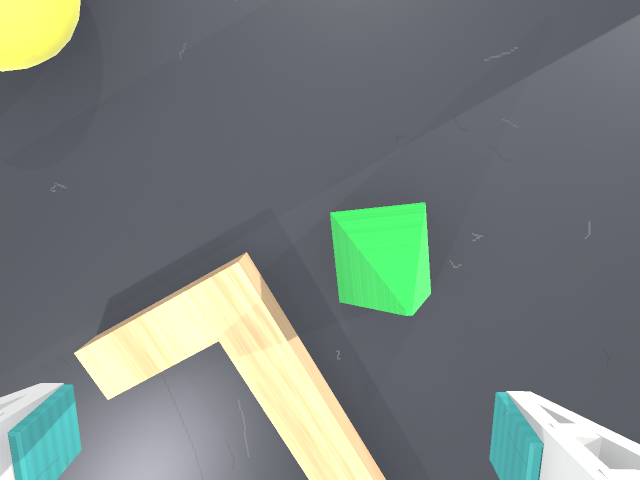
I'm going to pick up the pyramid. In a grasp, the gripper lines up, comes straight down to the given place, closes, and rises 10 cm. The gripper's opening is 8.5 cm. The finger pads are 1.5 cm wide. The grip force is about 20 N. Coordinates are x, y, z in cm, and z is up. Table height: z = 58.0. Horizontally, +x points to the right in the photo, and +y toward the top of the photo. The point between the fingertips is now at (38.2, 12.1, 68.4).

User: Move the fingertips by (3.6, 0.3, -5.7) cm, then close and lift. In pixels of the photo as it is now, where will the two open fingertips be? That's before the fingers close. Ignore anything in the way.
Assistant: (282, 307) and (539, 310)

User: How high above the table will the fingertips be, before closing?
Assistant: 4.8 cm

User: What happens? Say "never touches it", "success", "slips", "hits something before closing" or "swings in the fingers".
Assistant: success
